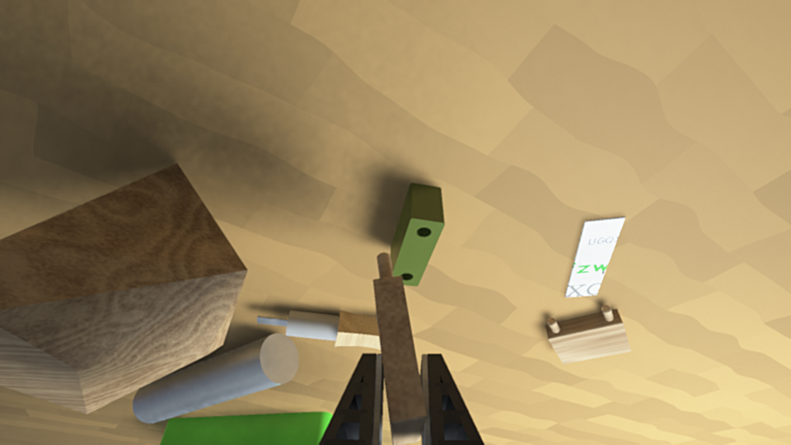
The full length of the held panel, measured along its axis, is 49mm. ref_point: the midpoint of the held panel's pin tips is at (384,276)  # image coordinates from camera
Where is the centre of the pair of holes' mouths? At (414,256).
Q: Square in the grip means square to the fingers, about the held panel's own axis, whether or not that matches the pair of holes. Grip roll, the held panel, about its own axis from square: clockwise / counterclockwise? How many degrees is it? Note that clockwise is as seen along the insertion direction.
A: 0°

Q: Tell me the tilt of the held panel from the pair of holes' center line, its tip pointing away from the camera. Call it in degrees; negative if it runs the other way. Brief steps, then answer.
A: If it were straight, the held panel would be seen about 55° from end-on
It's seen about 61° from end-on
Its tail end leans 61 - 55 = 6° away from the camera, so its tip points toward the camera
So: -6

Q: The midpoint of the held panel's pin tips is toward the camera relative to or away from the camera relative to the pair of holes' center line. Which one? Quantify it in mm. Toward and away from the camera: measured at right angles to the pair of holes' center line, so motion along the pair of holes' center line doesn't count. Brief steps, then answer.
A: Tip at (384,276), pair of holes at (414,256)
Gap along the axis ≈ 11.2 mm
Pushed straight in, it lands at (385,250)
Its miss has a component of 5.6 px toward the camera
Scale that way ≈ 1.71 px/mm
Offset = 5.6 / 1.71 = 3.3 mm
So: toward, 3.3 mm

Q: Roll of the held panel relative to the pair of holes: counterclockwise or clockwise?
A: counterclockwise

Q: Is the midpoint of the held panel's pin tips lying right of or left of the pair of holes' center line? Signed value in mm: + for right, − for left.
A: -10.7

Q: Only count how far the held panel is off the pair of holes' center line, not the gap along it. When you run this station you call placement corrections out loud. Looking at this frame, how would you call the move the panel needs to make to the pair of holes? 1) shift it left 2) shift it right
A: 2

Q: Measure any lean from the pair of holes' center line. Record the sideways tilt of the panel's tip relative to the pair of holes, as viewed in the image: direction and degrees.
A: Left, 9°

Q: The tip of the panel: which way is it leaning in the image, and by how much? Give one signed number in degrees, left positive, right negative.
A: 9°
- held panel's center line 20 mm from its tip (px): (392,331)
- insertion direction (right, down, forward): [0.01, -0.74, 0.67]
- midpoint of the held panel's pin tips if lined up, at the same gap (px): (415,281)
